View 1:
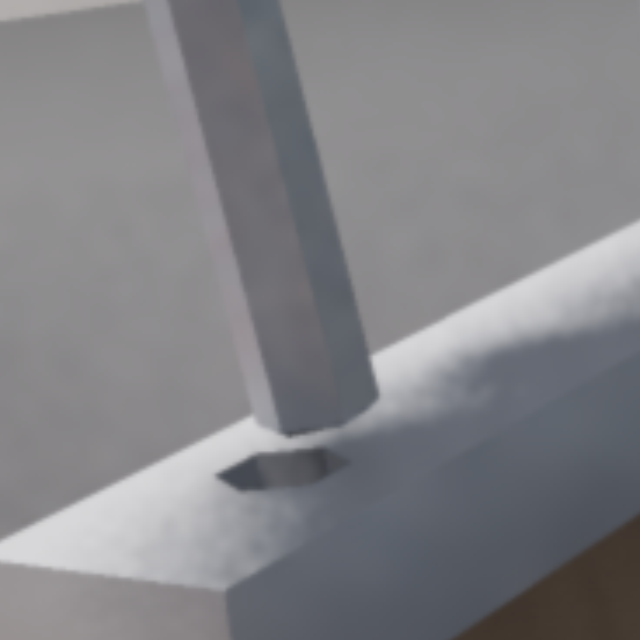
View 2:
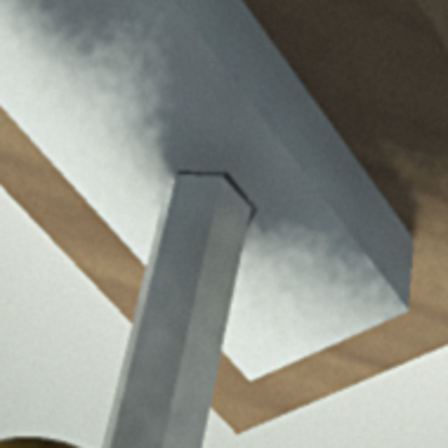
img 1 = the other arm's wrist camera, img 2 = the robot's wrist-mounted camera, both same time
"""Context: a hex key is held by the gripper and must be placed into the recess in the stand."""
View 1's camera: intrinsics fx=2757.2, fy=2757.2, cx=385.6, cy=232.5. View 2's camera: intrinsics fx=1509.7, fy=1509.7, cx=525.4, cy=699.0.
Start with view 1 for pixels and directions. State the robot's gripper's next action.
Tilt the hex key's rear end 7° to the right, pivoting on its tip. Shift the hex key 2.8 mm to the left. Then push it straight in.
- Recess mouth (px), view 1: [282, 468]
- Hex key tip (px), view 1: [319, 417]
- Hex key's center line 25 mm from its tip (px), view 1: [221, 38]
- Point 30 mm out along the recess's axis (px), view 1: [218, 2]
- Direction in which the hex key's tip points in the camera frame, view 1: [0.24, 0.95, 0.22]
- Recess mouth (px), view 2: [209, 208]
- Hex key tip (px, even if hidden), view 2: [207, 202]
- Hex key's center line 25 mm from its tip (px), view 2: [159, 416]
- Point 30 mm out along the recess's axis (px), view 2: [161, 436]
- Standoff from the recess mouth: 2.9 mm
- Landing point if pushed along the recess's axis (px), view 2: [211, 183]
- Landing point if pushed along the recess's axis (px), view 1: [325, 460]

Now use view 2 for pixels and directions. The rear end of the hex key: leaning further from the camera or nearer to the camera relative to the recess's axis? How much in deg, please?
Further, 7°

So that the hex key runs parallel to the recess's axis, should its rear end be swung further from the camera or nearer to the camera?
Nearer

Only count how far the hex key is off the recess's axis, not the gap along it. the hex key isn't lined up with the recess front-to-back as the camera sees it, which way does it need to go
back, away from the camera

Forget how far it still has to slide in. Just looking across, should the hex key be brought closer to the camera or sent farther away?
farther away
